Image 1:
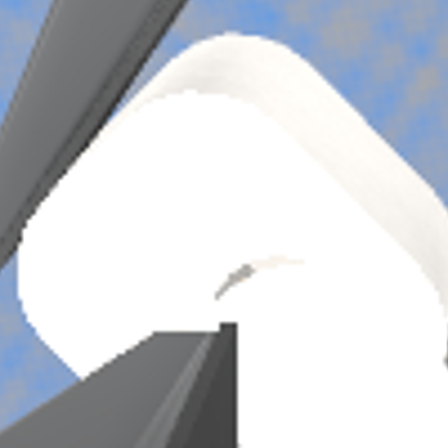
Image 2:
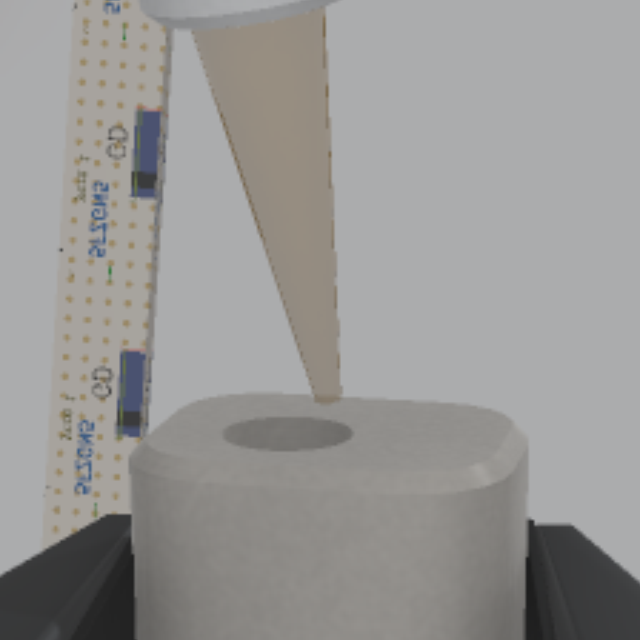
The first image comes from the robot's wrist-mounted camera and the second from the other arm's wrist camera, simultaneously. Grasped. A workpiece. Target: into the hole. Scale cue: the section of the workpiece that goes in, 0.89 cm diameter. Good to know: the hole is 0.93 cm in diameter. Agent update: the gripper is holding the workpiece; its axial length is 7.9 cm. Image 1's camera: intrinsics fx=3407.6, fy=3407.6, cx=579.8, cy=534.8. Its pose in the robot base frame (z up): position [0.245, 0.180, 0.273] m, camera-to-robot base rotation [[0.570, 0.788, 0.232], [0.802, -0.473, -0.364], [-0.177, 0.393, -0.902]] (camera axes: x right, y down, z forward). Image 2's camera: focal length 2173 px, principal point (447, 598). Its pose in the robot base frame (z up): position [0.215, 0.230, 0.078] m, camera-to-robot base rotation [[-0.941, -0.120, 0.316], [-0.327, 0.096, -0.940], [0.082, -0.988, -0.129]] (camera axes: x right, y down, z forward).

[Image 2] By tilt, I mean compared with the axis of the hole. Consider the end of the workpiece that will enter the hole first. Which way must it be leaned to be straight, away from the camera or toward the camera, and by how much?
Toward the camera, 7°

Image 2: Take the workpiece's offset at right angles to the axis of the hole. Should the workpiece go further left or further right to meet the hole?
left

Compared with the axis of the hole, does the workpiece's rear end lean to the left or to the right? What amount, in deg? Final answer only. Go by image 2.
Left, 9 degrees

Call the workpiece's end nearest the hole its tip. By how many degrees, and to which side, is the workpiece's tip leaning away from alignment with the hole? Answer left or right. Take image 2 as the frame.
9 degrees, right

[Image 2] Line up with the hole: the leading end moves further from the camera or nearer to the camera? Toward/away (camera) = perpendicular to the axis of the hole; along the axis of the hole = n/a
Further
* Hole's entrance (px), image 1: (279, 325)
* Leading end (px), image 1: (249, 291)
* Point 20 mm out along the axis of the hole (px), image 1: (251, 398)
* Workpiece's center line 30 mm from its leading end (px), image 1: (308, 396)
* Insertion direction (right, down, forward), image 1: [0.00, -0.28, 0.96]
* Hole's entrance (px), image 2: (287, 433)
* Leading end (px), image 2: (328, 399)
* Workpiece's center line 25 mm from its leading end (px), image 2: (261, 37)
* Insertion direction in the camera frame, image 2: [-0.01, 0.94, 0.33]
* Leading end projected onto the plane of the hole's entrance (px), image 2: (328, 439)
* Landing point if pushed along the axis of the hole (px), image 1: (253, 282)

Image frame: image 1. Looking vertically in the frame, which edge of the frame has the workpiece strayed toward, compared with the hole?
The top edge
